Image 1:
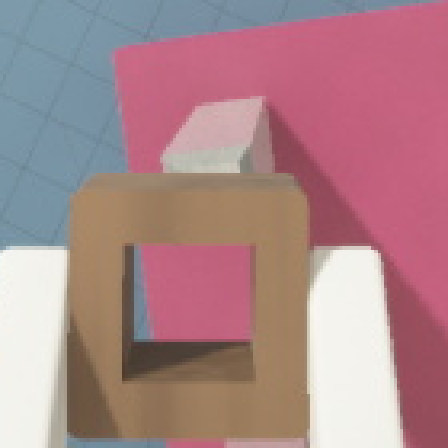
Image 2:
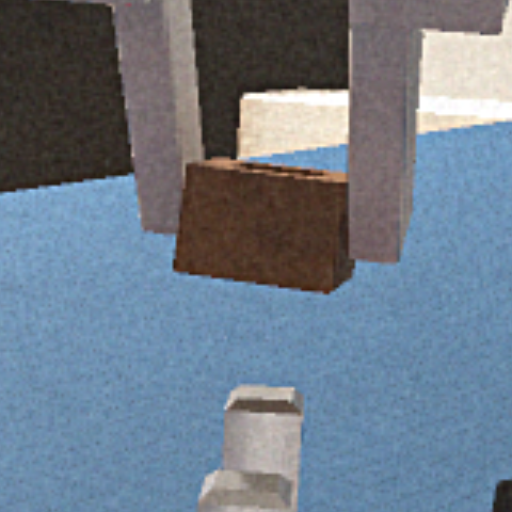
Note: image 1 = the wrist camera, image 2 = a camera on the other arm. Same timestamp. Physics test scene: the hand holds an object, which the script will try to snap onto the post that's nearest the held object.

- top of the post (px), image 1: (211, 197)
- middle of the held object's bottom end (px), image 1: (192, 280)
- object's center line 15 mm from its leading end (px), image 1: (188, 311)
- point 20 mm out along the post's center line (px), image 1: (196, 234)
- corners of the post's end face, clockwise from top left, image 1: (174, 169), (238, 161), (247, 226), (183, 234)
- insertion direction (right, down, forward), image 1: [0.07, 0.04, 1.00]
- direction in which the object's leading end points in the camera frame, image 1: [0.00, 0.11, 0.99]
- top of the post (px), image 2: (266, 392)
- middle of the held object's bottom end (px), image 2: (264, 275)
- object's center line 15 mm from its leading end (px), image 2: (278, 176)
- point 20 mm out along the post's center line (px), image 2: (273, 268)
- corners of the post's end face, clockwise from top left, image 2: (241, 384), (293, 387), (291, 401), (237, 397)
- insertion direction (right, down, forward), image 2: [0.01, 0.96, 0.28]
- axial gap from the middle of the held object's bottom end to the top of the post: 19.9 mm
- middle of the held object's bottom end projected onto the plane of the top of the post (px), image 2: (256, 400)
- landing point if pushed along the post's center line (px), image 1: (207, 238)
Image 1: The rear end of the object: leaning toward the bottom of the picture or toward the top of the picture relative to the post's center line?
up
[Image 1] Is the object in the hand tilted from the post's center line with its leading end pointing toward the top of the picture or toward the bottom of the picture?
down
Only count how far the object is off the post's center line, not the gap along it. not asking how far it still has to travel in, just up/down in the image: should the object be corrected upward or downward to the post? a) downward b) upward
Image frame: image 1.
b
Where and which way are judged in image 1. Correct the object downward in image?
No
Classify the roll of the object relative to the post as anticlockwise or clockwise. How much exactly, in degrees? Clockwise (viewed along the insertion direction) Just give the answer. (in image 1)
clockwise, 8.1 degrees
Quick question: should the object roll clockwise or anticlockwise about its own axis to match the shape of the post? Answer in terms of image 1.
anticlockwise
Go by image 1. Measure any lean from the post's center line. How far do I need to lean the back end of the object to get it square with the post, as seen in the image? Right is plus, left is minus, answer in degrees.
-4.1°
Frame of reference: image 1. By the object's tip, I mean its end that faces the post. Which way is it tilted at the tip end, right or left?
left
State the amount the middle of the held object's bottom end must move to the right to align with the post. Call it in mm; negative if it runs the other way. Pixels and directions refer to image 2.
1.4
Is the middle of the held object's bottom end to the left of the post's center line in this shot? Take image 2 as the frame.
yes
